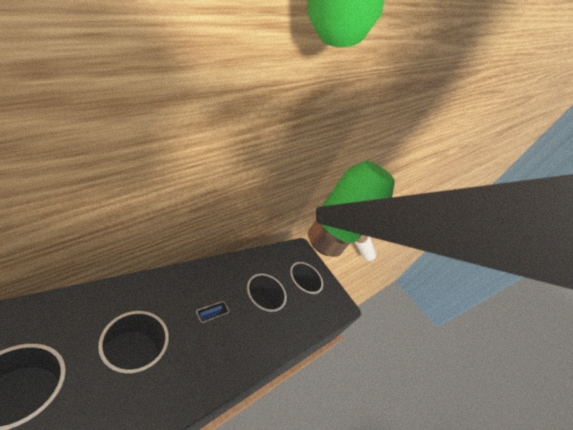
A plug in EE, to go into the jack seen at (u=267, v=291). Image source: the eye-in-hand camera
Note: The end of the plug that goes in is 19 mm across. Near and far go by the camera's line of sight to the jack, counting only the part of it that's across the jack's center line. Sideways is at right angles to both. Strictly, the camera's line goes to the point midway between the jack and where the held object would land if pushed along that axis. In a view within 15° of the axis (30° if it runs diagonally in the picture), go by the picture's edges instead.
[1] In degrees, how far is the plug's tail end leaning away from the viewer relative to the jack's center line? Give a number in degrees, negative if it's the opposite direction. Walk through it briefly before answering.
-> If it were straight, the plug would be seen about 56° from end-on
It's seen about 59° from end-on
Its tail end leans 59 - 56 = 3° away from the viewer, so its leading end points toward the viewer
=> 3
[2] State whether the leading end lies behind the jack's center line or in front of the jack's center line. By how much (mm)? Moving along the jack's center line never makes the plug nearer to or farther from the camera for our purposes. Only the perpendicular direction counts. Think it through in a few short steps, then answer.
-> Leading end at (321, 245), jack at (267, 291)
Gap along the axis ≈ 31.4 mm
Pushed straight in, it lands at (291, 283)
Its miss has a component of 21.7 px away from the viewer
Scale that way ≈ 1.42 px/mm
Offset = 21.7 / 1.42 = 15.3 mm
=> behind, 15.3 mm
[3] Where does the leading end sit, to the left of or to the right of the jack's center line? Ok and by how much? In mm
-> right, 7.1 mm
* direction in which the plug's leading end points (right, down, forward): [-0.46, 0.74, 0.49]
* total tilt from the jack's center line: 3 degrees
